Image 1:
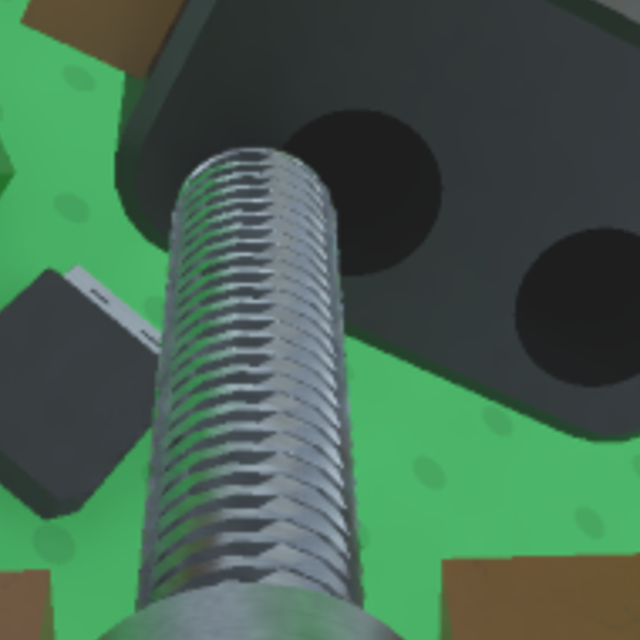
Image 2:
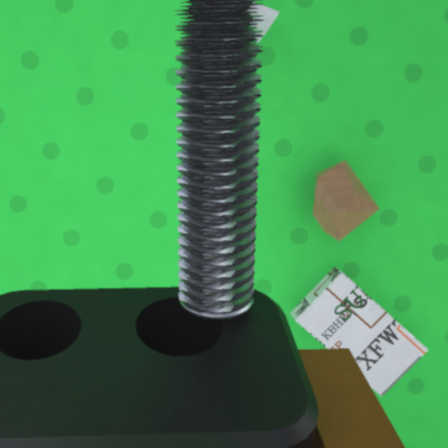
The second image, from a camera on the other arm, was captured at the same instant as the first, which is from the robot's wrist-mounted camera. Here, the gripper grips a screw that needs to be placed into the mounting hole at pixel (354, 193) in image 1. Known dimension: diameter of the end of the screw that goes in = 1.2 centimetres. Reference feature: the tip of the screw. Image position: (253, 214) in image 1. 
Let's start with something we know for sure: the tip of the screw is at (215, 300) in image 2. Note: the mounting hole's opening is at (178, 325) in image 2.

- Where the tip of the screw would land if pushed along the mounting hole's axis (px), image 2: (215, 304)
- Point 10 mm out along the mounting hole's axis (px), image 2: (180, 271)
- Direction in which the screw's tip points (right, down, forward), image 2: [0.03, 0.93, 0.36]
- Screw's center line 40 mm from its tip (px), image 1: (250, 564)

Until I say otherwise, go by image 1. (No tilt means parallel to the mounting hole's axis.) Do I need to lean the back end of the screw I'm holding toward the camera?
Yes.
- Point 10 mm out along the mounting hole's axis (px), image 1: (367, 241)
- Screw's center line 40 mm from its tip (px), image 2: (218, 36)
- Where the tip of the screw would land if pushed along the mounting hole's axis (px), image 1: (253, 210)
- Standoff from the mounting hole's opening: 0.09 cm

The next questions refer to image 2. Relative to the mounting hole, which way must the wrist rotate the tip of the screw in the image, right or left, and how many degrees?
Left, 3 degrees

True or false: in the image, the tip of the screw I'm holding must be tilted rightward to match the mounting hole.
False

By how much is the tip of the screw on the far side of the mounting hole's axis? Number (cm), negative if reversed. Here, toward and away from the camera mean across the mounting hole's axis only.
0.53

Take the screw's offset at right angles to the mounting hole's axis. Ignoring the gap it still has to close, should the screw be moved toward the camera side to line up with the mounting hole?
Yes
